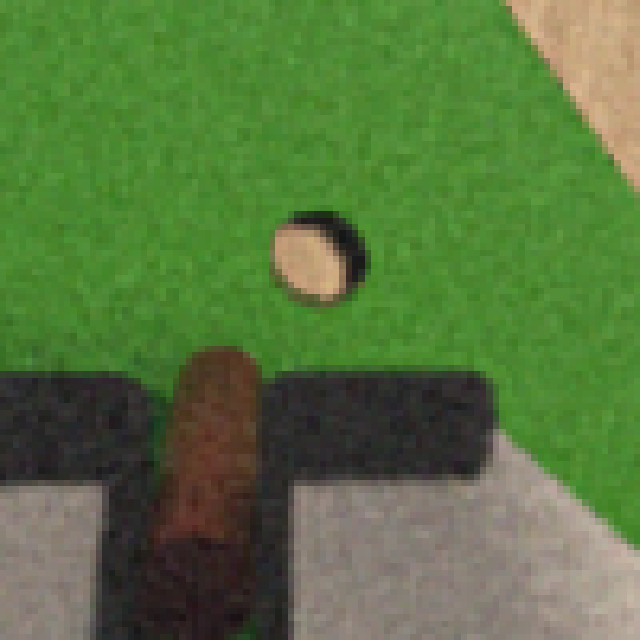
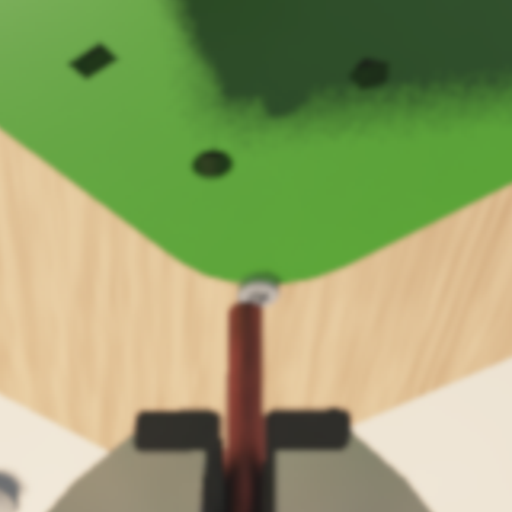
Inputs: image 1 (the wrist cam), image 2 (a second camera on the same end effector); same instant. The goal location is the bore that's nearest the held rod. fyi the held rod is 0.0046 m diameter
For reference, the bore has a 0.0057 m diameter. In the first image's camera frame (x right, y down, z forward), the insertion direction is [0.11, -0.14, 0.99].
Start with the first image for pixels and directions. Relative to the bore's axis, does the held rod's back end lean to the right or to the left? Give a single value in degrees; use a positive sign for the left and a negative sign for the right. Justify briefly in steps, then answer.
Tip at (221, 390)
30 mm back along its center line: (201, 557)
If it were straight, that would be at (132, 557)
The difference has a component of 69.3 px to the right
At about 25.18 px/mm, that's 69.3 / 25.18 = 2.8 mm
Its back end leans asin(2.8 / 30) = 5° that way, so its tip points to the left
Answer: -5
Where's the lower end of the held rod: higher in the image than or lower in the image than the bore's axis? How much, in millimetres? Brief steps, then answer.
Tip at (221, 390), bore at (317, 261)
Gap along the axis ≈ 26.8 mm
Pushed straight in, it lands at (275, 288)
Its miss has a component of 28.4 px toward the bottom of the picture
Scale that way ≈ 17.13 px/mm
Offset = 28.4 / 17.13 = 1.7 mm
Answer: Lower, 1.7 mm
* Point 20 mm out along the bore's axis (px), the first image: (283, 330)
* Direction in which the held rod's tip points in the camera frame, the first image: [0.01, -0.13, 0.99]
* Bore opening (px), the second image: (213, 165)
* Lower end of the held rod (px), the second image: (246, 311)
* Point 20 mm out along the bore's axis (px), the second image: (223, 278)
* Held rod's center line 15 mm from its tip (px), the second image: (245, 415)
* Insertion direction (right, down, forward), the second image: [-0.09, -0.81, 0.59]
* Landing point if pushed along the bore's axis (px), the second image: (229, 155)
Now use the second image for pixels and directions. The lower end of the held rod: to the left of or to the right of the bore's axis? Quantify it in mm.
Right, 2.4 mm
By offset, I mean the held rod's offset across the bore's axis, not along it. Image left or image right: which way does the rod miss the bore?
Image right
